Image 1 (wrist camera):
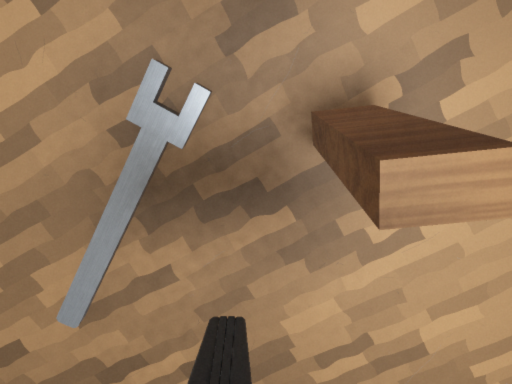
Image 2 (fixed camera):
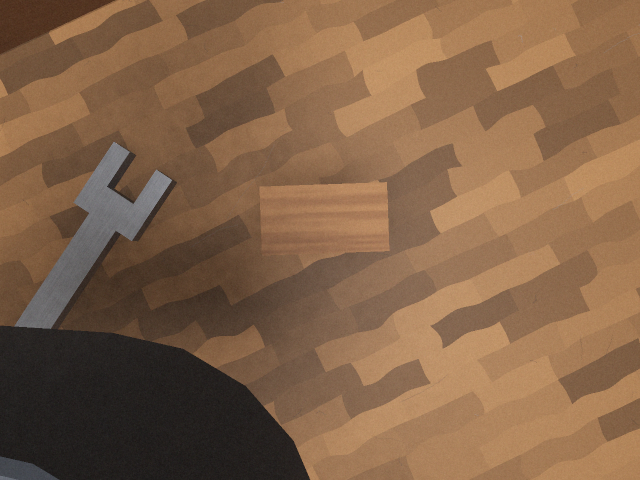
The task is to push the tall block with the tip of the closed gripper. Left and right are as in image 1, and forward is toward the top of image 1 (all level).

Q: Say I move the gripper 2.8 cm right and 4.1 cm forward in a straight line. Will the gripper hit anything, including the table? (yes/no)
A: no
